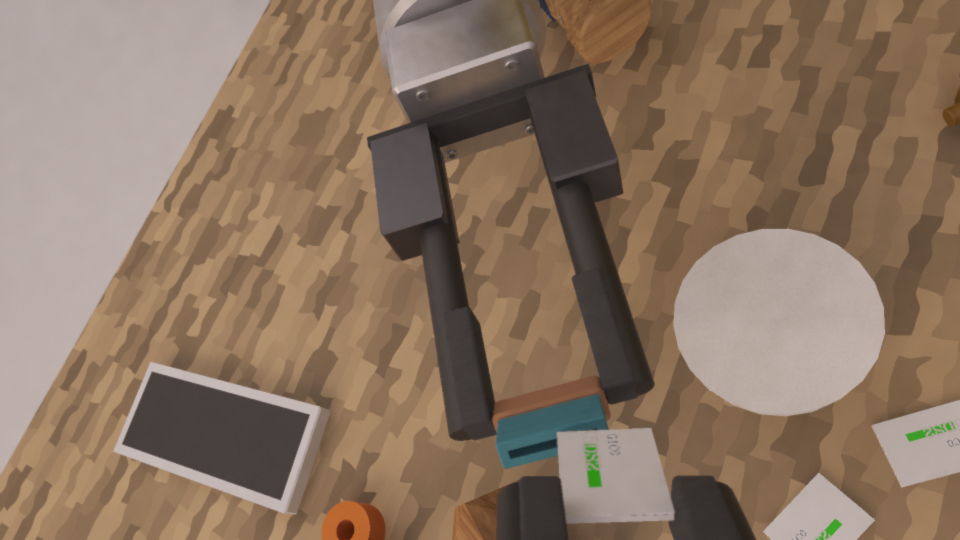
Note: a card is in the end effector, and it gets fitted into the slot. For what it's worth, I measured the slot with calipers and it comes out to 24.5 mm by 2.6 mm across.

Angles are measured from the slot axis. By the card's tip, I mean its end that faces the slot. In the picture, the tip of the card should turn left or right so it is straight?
left

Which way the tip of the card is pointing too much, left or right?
It points too much to the right.

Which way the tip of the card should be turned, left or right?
It should be turned to the left.

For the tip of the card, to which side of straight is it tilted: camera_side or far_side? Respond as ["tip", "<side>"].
["tip", "camera_side"]

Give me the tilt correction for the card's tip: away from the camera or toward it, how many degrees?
Away from the camera, 5.7°

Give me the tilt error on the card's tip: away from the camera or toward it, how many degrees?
Toward the camera, 5.7°

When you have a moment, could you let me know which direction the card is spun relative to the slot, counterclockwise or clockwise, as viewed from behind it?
Clockwise

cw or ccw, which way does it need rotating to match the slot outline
ccw

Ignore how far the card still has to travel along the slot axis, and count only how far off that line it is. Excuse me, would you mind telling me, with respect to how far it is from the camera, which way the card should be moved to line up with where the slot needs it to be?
Farther from the camera

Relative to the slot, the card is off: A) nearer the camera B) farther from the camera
A

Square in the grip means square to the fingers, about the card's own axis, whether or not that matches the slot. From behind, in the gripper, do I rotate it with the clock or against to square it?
with

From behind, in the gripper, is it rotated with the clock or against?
against

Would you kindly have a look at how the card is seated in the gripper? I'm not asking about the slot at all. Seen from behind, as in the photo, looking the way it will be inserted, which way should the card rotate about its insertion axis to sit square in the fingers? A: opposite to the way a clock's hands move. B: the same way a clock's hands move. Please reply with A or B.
B

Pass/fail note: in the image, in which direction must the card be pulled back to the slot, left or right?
Left

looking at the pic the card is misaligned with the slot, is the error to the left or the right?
to the right
